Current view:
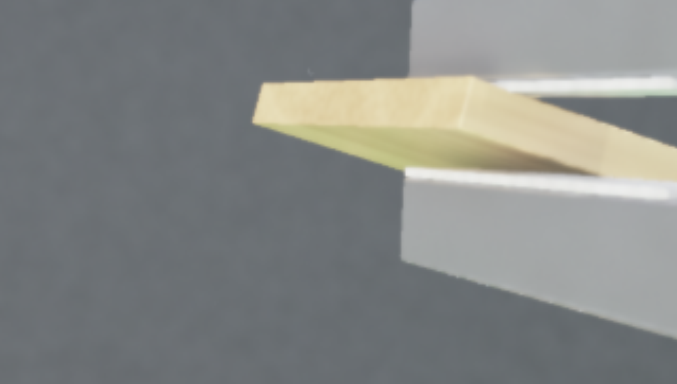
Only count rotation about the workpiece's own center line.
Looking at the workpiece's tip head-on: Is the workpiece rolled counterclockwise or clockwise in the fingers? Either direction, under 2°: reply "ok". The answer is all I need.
counterclockwise
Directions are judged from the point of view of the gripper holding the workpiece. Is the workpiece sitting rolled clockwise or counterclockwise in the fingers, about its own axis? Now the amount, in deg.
clockwise, 14.3°
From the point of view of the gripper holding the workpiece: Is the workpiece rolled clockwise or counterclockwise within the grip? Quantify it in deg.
clockwise, 14.3°
